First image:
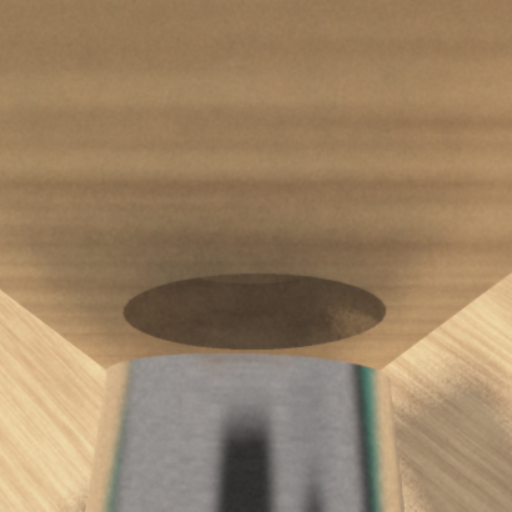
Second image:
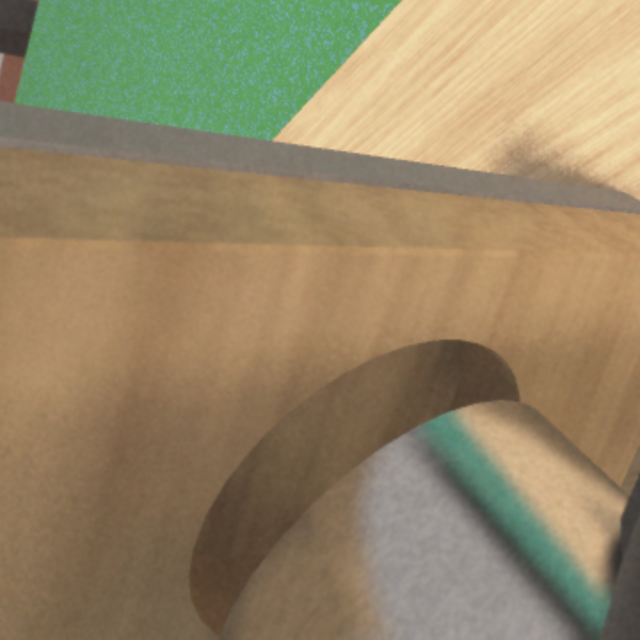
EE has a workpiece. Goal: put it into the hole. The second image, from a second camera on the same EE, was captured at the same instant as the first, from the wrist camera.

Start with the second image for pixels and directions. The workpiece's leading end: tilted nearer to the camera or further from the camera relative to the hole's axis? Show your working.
Leading end at [414, 559]
10 mm back along its center line: [472, 637]
If it were straight, that would be at [471, 636]
The difference has a component of 1.5 px further from the camera
At about 4.36 px/mm, that's 1.5 / 4.36 = 0.3 mm
Its tail end leans asin(0.3 / 10) = 2° that way, so its leading end points nearer to the camera
Answer: nearer
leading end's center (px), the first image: [247, 380]
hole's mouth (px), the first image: [254, 320]
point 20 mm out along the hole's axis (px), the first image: [255, 473]
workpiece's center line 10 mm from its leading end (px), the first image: [245, 462]
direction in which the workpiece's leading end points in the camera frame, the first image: [0.03, -0.88, 0.46]
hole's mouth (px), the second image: [383, 491]
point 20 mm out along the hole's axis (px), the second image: [492, 632]
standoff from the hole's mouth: 8.8 mm
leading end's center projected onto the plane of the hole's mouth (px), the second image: [371, 501]
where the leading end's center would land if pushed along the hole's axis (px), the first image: [247, 318]
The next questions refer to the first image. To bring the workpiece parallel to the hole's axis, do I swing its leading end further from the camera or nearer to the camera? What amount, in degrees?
further, 1 degree
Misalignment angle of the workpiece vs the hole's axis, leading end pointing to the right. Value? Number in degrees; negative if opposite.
2
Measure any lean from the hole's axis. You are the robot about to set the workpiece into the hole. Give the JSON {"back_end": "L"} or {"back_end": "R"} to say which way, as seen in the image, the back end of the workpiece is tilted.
{"back_end": "L"}
